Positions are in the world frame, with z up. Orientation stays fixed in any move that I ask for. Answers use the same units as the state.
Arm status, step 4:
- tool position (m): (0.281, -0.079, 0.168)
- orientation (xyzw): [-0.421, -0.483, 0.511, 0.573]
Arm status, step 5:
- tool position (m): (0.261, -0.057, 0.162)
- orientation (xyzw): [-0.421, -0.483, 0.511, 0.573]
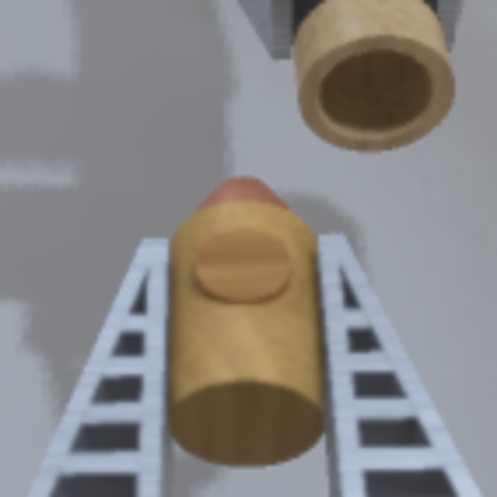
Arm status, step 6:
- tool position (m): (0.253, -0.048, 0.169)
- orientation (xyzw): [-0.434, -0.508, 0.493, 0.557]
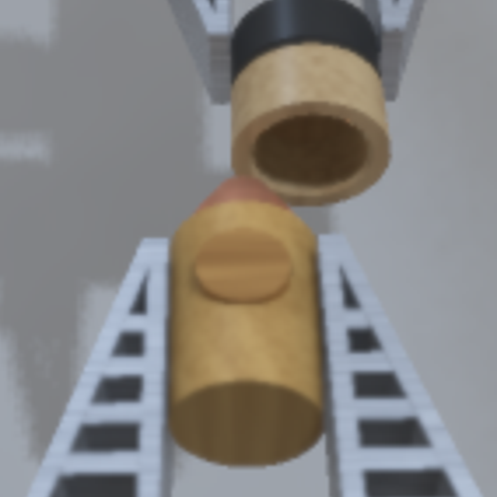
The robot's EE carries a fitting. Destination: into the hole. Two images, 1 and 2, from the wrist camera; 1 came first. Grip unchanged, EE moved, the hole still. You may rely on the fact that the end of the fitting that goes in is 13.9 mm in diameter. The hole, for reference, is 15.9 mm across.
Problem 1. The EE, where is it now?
(0.253, -0.048, 0.169)

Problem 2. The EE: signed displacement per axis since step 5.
(-0.008, 0.009, 0.007)

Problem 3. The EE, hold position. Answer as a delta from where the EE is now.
(0.000, 0.000, 0.000)
